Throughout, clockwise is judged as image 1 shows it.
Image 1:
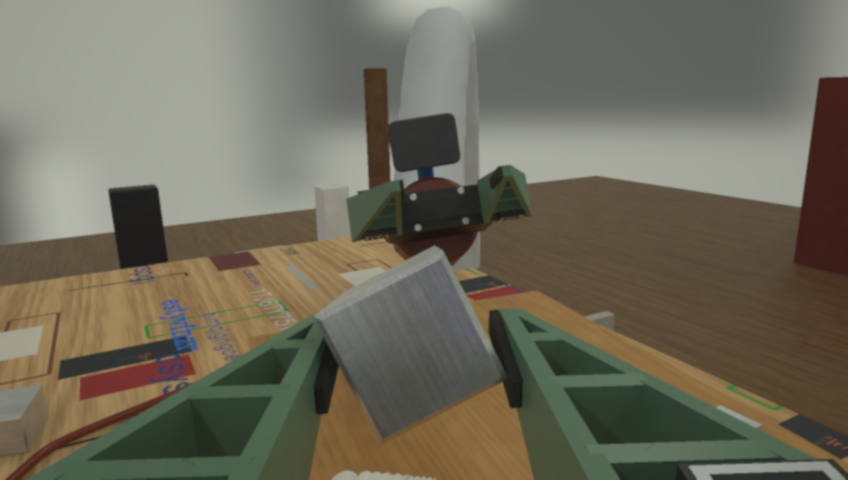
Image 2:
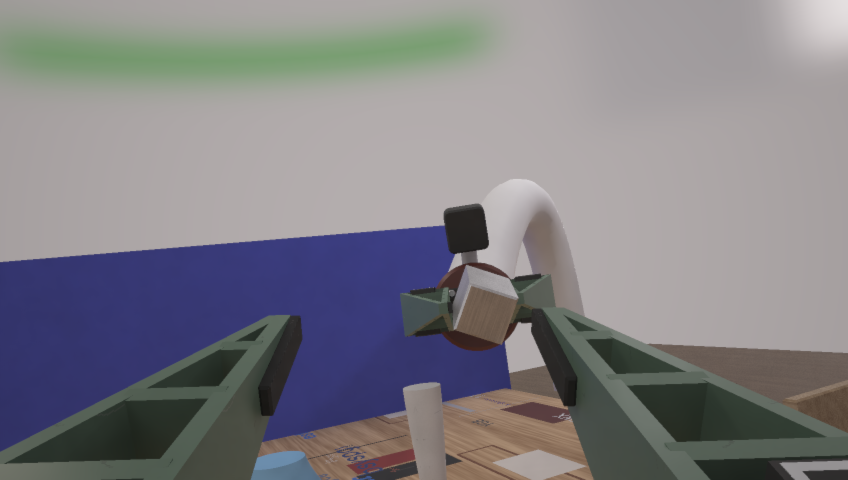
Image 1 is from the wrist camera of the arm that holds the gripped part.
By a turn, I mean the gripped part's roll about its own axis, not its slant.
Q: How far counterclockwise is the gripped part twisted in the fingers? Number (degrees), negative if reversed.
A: 26
